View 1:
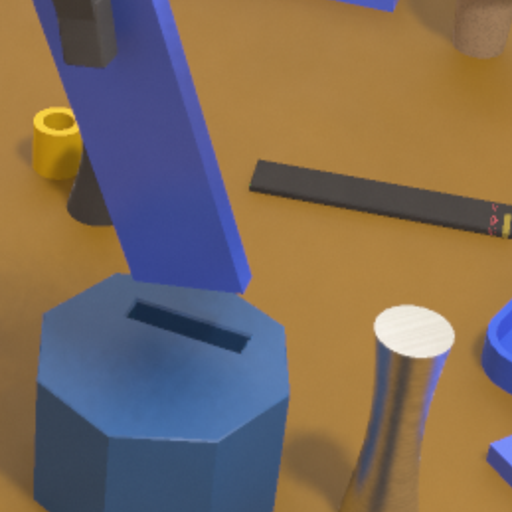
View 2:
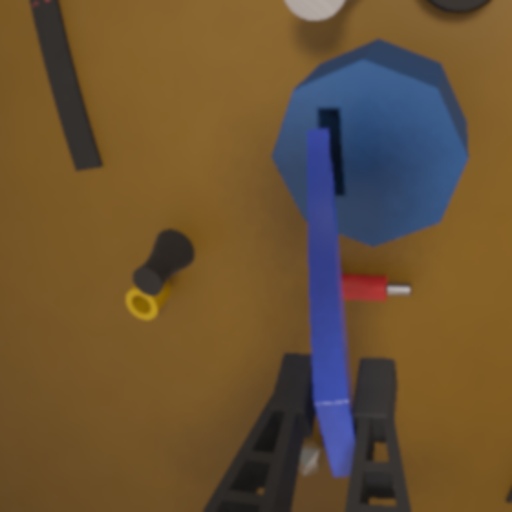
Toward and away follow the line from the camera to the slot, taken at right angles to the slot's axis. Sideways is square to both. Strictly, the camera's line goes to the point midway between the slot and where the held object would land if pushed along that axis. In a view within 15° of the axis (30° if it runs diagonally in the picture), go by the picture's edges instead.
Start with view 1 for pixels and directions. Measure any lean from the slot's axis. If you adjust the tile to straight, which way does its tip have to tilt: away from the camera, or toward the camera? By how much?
Toward the camera, 6 degrees
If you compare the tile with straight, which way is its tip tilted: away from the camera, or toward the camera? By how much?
Away from the camera, 6 degrees
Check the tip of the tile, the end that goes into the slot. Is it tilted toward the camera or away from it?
Away from it
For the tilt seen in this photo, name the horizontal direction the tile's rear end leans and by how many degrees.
Left, 17°
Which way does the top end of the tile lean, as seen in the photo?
Left
